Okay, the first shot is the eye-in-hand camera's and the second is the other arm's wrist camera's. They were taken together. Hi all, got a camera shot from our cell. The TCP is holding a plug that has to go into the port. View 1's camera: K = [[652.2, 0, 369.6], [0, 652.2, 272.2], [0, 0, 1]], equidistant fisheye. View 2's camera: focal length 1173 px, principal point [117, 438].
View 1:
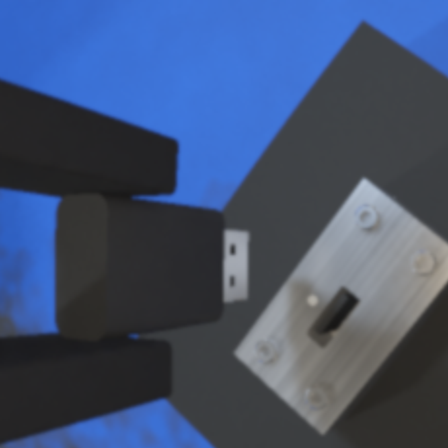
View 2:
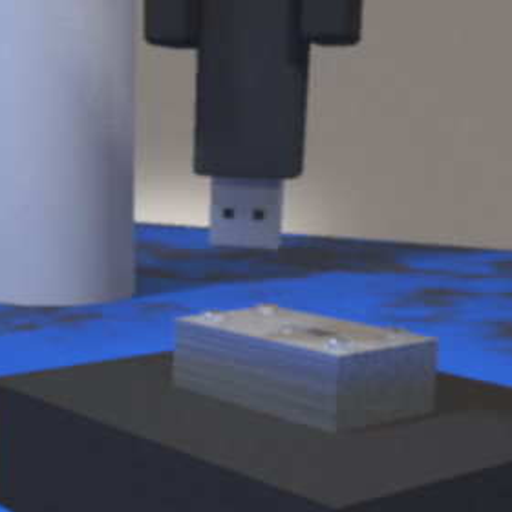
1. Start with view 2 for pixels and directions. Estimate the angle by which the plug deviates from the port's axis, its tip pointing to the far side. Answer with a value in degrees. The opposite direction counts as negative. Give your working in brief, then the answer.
If it were straight, the plug would be seen about 84° from end-on
It's seen about 82° from end-on
Its back end leans 84 - 82 = 2° to the near side, so its tip points to the far side
So: +2

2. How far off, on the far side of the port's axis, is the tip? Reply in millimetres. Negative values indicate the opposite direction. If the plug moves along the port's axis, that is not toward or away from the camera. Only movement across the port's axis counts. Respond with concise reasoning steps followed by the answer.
View 2: tip at [244, 246], port at [307, 330]
View 1: tip at [236, 264], port at [333, 317]
Let g be the gap along the axis, d the offset away from view 2's camera, and s the offset to the right in view 2
s ≈ -11.7 mm
In view 2 it looks 14.4 mm out along the axis: 0.98 g + 0.18 d = 14.4
In view 1 it looks 15.3 mm out along the axis: 0.33 g - 0.94 d + 0.03 s = 15.3
Solving: g = 16.7 mm, d = -10.8 mm
So: -10.8

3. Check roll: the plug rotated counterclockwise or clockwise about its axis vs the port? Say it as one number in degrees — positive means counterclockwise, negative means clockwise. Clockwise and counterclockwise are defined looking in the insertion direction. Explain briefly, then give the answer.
Across its tip, its midline runs from [210, 244] to [278, 247]
Matched to the port, that would run from [222, 241] to [267, 250]
So it's rolled about 37° counterclockwise
So: +37
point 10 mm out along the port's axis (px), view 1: [315, 320]
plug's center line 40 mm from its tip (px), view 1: [87, 266]
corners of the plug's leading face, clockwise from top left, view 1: [226, 231], [248, 231], [247, 299], [225, 298]
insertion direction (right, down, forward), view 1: [0.27, 0.01, 0.96]
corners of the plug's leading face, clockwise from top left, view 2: [207, 245], [213, 242], [280, 246], [276, 249]
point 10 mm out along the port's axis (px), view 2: [309, 276]
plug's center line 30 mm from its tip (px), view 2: [252, 65]
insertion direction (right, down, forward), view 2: [0.00, 0.96, 0.27]
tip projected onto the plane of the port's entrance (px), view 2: [242, 340]
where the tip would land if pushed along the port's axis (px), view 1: [274, 266]
